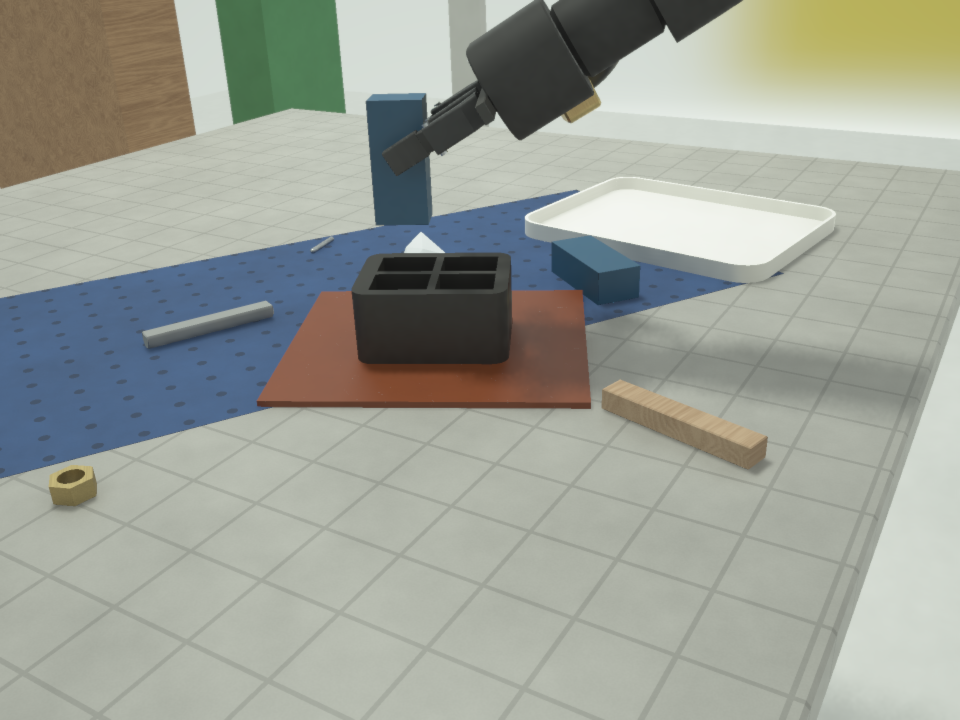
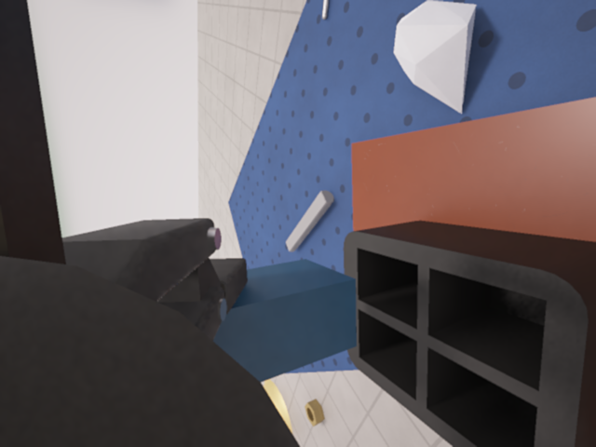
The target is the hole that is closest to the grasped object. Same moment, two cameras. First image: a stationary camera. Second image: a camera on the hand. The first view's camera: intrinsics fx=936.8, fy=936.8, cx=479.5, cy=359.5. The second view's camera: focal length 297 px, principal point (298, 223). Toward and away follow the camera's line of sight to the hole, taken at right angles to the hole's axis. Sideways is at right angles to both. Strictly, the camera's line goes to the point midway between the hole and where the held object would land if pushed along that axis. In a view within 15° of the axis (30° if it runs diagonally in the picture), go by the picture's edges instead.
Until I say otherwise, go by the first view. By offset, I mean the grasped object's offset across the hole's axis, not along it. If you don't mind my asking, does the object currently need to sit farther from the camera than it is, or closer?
closer
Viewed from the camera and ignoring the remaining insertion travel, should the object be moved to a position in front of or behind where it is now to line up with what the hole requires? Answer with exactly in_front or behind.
in_front
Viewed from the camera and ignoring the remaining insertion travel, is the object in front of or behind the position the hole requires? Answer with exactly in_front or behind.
behind
